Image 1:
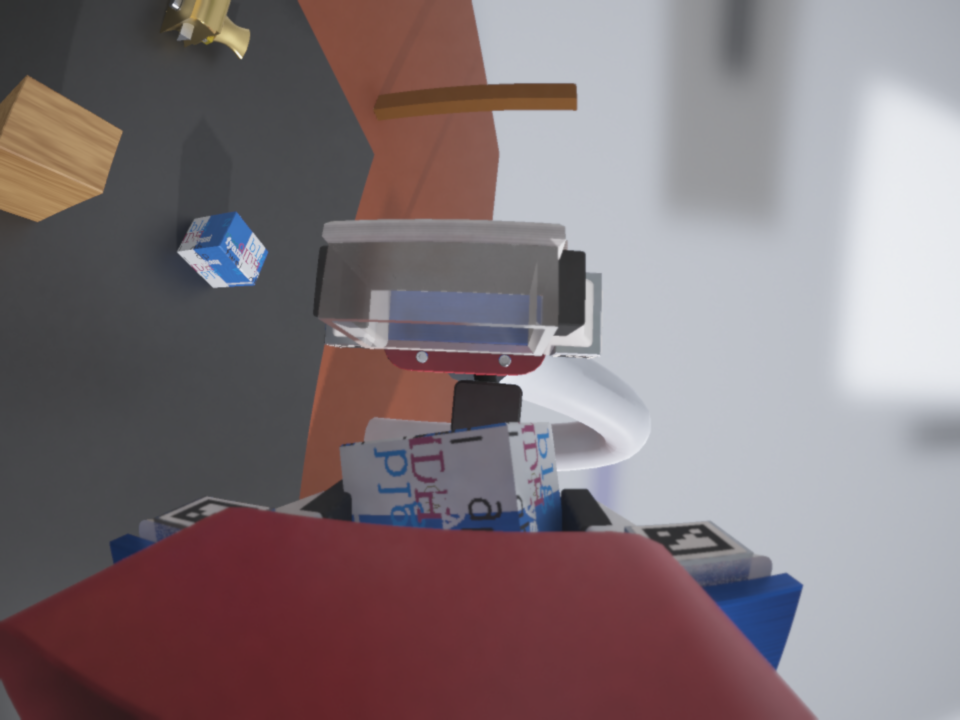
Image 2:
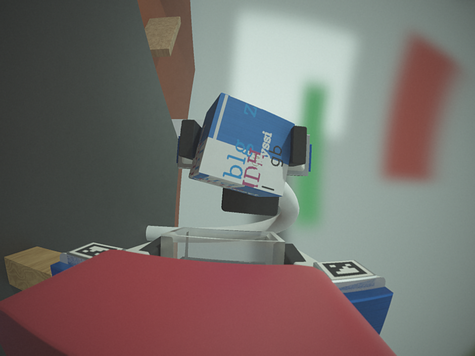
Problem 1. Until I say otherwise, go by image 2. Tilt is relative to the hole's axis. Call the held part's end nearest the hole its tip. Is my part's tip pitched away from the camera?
No.
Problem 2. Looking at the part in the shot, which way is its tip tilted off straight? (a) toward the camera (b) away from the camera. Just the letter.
a
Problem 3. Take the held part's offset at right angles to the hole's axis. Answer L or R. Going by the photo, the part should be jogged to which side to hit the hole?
L
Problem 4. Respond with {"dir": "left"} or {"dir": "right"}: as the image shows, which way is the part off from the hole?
{"dir": "right"}
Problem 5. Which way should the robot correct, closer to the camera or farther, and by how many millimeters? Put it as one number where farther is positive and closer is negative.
-4.0 mm
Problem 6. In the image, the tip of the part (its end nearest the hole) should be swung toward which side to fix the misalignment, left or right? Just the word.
right
